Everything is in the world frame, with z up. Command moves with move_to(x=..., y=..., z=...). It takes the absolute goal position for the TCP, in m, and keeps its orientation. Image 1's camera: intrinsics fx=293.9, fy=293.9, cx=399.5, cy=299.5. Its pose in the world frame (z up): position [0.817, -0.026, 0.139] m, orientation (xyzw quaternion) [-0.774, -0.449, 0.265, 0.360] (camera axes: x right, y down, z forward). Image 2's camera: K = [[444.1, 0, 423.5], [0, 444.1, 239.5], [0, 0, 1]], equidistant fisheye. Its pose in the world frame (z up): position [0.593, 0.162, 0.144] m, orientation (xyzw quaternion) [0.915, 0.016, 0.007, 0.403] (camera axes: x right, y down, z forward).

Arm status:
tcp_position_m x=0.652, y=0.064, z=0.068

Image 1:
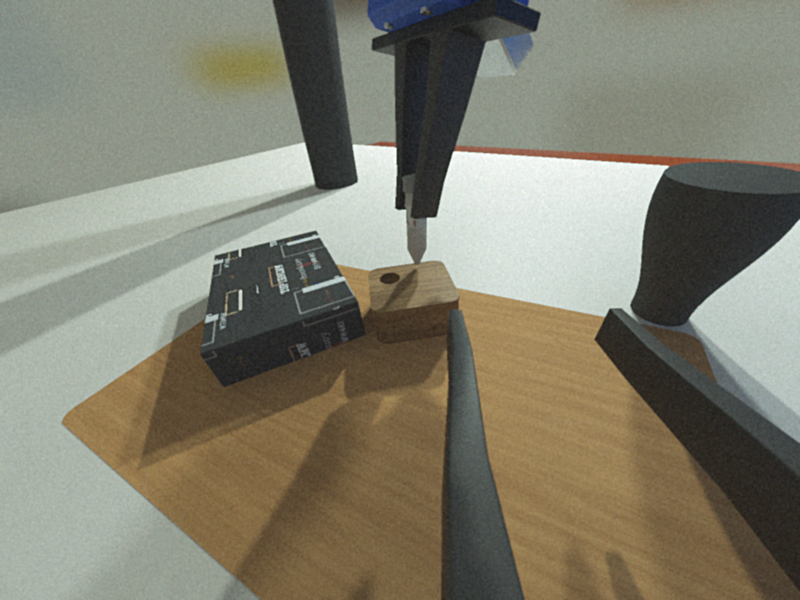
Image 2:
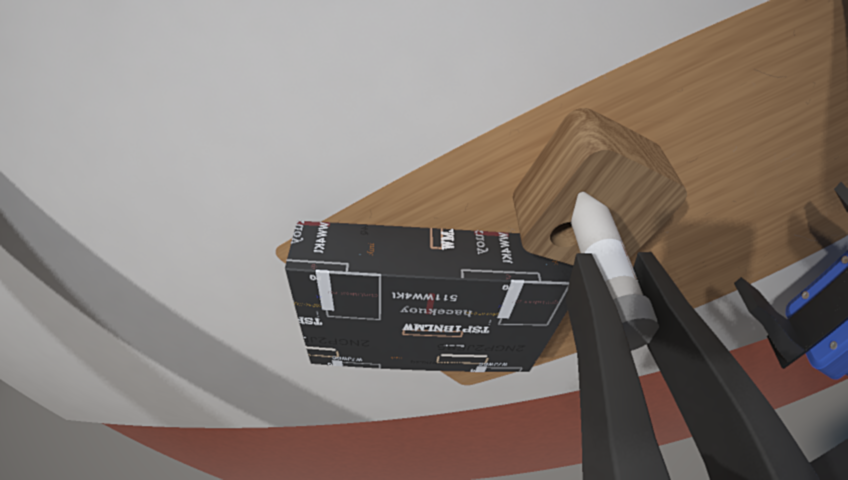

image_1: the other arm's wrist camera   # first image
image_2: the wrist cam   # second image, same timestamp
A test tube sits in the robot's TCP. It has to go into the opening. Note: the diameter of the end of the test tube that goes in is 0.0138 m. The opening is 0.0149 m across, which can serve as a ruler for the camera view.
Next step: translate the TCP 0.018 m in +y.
move_to(x=0.652, y=0.082, z=0.068)
